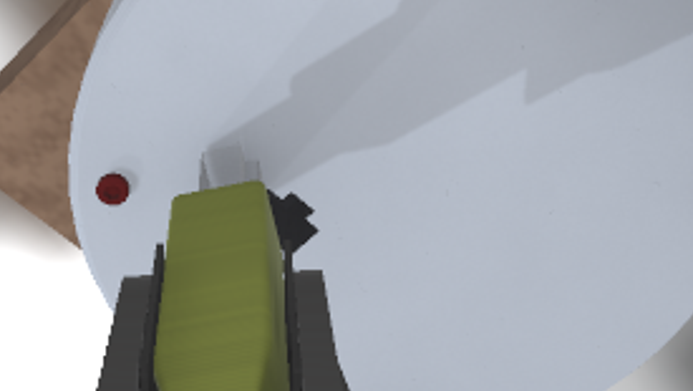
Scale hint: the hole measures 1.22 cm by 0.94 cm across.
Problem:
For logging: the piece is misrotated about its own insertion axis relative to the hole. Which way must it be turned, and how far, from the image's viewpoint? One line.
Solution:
counterclockwise 34 degrees
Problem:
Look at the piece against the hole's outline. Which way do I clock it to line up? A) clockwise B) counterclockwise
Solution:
B
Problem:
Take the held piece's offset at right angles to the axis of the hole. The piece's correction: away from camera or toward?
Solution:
Away from the camera.
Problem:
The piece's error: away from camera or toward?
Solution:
Toward the camera.
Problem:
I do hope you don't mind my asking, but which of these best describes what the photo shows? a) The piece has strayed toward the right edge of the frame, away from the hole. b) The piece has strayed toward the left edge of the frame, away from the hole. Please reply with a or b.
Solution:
b
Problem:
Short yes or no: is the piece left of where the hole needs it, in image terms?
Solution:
Yes
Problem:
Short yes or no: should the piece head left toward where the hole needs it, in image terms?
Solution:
No
